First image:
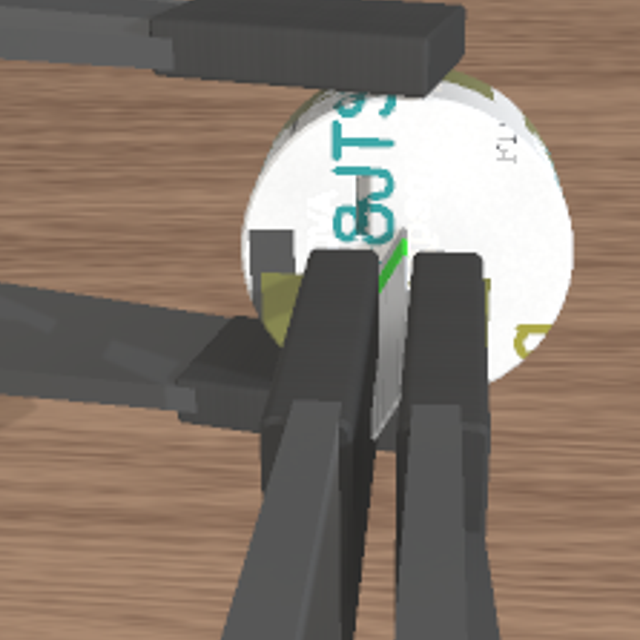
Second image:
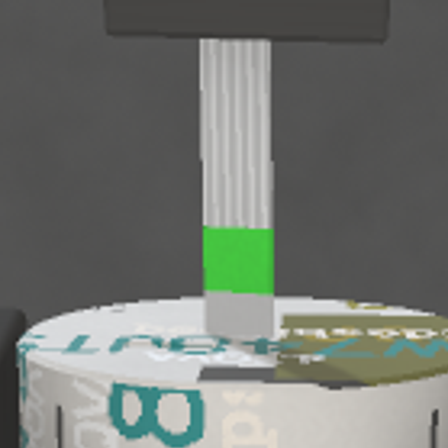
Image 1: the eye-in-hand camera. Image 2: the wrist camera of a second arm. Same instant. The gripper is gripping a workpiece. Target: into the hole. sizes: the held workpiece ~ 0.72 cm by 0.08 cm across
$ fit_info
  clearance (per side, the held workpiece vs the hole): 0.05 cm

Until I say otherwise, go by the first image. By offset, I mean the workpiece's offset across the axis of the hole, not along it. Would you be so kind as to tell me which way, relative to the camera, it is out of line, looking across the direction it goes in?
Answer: Away from the camera
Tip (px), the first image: (391, 250)
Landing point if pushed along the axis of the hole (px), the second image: (239, 337)
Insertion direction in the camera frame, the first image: [-0.01, -0.42, 0.91]
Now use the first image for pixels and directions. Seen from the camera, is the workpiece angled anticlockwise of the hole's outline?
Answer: No
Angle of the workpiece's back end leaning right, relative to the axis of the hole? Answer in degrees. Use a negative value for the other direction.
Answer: 2
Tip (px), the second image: (239, 334)
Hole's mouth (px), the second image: (172, 344)
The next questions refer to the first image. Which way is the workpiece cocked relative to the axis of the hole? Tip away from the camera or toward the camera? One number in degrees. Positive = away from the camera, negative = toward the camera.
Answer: 1
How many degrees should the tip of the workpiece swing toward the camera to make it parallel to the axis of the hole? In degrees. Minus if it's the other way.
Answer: 1
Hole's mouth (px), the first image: (362, 206)
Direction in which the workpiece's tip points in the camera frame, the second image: [0.01, 0.98, 0.20]
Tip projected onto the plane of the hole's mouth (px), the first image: (391, 249)
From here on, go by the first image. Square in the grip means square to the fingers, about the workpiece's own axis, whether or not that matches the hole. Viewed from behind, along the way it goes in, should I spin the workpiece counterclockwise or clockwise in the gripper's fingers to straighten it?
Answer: counterclockwise
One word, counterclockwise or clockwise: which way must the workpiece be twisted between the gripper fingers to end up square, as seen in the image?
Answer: counterclockwise
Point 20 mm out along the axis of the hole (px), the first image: (353, 265)
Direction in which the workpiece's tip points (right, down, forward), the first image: [-0.04, -0.40, 0.92]
